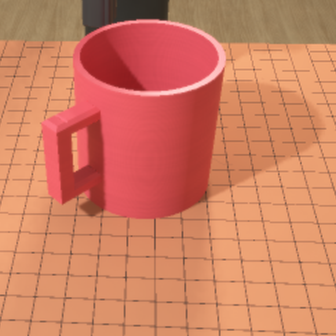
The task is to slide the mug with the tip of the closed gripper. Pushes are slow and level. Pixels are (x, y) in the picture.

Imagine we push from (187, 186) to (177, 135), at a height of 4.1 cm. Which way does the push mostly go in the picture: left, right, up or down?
up

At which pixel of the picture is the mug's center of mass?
(137, 132)

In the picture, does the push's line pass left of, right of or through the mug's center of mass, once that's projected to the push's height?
Right of it

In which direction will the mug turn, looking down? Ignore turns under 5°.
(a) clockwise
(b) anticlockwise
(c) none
b
